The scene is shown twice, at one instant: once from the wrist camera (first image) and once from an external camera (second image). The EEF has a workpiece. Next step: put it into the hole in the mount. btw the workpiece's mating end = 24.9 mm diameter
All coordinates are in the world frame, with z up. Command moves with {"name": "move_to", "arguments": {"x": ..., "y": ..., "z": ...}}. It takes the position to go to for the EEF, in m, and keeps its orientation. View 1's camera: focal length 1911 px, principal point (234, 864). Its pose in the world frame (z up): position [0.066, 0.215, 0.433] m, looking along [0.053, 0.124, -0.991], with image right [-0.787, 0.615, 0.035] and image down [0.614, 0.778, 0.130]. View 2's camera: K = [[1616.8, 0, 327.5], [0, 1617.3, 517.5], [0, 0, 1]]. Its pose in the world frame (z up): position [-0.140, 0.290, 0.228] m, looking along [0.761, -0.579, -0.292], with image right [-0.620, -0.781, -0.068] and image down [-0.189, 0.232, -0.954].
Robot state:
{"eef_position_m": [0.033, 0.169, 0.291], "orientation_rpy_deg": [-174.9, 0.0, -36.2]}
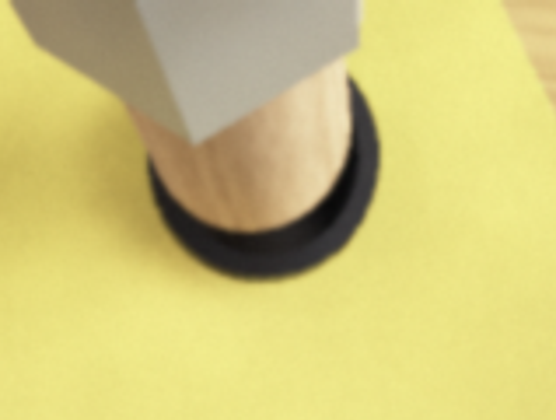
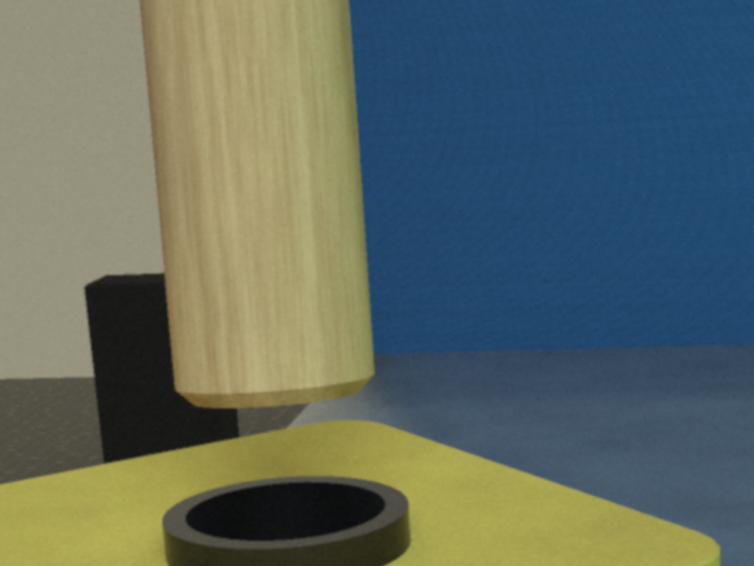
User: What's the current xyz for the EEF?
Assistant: [0.033, 0.169, 0.291]
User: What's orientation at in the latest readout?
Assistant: [-174.9, 0.0, -36.2]
